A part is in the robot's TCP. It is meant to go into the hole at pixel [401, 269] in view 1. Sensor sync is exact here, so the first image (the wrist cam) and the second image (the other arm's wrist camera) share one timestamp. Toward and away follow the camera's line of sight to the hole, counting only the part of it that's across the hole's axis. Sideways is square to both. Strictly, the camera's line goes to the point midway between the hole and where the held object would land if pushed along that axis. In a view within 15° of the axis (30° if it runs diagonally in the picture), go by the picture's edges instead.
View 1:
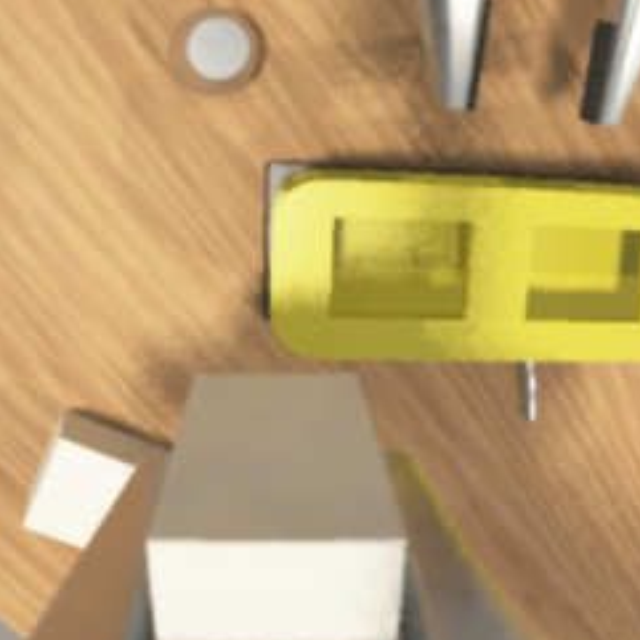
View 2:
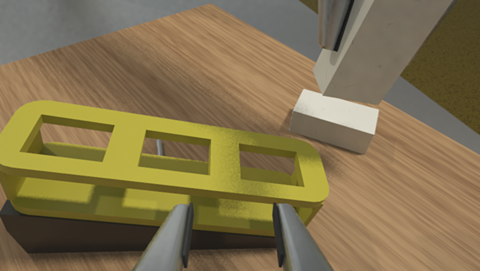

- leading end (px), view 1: (276, 424)
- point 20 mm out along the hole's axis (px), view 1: (416, 288)
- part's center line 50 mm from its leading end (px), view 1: (276, 566)
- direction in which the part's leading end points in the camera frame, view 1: [-0.02, -0.23, 0.97]
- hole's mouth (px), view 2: (270, 164)
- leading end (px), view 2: (344, 87)
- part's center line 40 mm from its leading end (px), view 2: (387, 14)
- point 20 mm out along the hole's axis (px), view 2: (283, 138)
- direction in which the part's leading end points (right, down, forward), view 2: [-0.25, 0.69, 0.67]
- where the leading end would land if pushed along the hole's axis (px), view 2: (313, 140)
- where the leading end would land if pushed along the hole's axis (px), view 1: (276, 360)

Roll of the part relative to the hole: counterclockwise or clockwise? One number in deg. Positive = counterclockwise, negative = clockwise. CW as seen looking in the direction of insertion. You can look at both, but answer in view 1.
+1

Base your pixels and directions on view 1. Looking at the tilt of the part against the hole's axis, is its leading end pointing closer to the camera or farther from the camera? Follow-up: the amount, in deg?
0°

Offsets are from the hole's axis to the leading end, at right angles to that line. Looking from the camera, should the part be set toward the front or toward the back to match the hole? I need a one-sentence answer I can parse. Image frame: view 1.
It should be set toward the front.

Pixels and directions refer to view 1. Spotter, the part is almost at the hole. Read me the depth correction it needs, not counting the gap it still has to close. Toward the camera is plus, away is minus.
+12.9 mm
